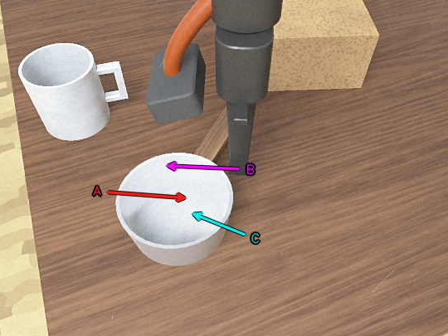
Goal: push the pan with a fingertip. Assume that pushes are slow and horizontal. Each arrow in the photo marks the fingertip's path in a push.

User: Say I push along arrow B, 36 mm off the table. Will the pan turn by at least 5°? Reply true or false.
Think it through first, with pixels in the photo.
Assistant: The push goes from [238, 168] to [168, 165].
In the photo, it goes mostly left.
The center of mass is at [181, 207]. Projected to the push's height, it's at [180, 198].
The push's line passes above the center of mass.
Pushing left, above the center of mass, turns it counterclockwise.
Answer: true
